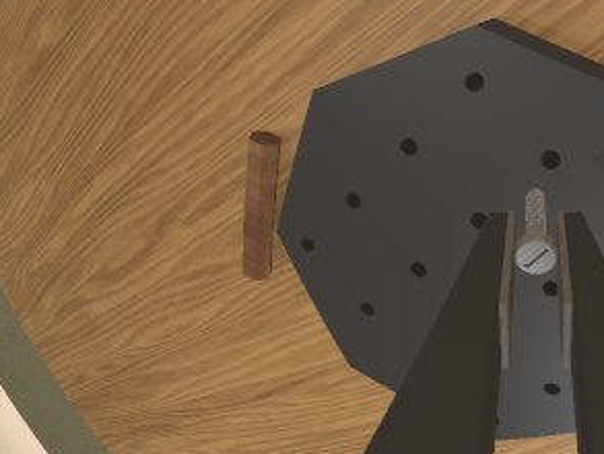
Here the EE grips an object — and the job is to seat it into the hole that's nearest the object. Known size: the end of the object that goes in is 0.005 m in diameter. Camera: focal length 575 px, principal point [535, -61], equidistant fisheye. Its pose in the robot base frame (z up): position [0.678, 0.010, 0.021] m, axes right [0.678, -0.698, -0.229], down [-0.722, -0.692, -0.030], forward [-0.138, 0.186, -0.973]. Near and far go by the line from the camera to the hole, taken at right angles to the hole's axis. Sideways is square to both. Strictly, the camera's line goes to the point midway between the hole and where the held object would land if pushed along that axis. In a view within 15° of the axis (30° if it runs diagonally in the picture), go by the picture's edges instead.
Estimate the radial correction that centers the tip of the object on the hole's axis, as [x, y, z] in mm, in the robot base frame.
[-1.5, 1.6, 0.0]
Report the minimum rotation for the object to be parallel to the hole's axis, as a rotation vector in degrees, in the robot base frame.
[-11, -8, 0]
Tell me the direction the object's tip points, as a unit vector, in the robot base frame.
[-0.14, 0.19, -0.97]
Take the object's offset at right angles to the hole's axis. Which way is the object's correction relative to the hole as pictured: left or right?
Left
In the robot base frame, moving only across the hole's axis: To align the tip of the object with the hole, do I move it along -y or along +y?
+y
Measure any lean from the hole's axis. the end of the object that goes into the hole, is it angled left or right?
left
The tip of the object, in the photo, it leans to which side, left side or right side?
left
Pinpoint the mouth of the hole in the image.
[550, 159]
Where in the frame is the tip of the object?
[535, 196]
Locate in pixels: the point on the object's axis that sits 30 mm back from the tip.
[535, 253]
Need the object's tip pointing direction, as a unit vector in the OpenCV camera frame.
[0.00, 0.00, 1.00]
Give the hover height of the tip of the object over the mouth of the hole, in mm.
29.2 mm
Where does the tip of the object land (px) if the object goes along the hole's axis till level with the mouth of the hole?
[557, 160]
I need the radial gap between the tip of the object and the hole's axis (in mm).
2.2 mm
